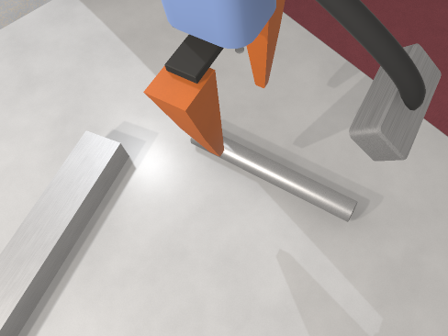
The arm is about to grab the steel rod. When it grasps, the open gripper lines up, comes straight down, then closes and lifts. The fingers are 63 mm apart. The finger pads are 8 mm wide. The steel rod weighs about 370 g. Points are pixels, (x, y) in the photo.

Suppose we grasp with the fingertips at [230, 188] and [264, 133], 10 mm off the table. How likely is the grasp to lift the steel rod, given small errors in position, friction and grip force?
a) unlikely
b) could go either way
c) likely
c
